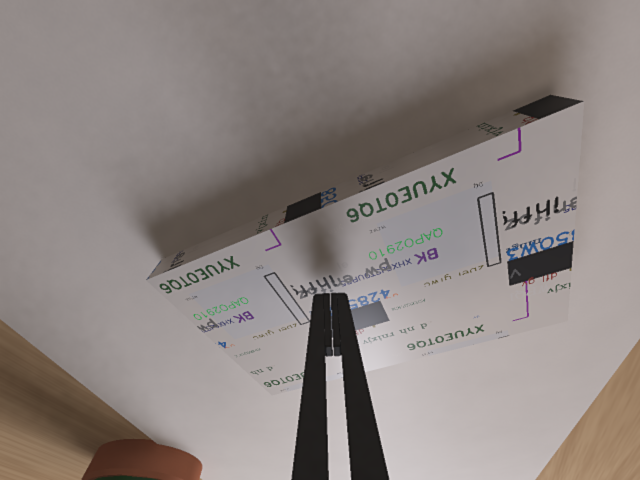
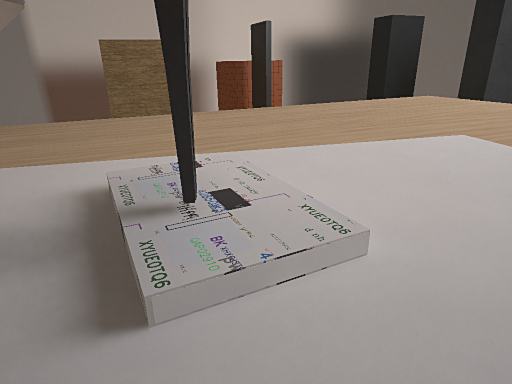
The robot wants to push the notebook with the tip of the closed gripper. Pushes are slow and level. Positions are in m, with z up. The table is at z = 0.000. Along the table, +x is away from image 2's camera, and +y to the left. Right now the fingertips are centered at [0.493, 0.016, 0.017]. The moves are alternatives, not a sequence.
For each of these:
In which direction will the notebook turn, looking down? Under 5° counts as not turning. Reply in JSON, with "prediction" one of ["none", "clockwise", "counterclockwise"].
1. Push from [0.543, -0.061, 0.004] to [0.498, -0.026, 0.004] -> {"prediction": "clockwise"}
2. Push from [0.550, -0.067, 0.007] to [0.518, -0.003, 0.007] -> {"prediction": "none"}
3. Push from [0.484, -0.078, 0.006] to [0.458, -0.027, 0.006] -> {"prediction": "clockwise"}
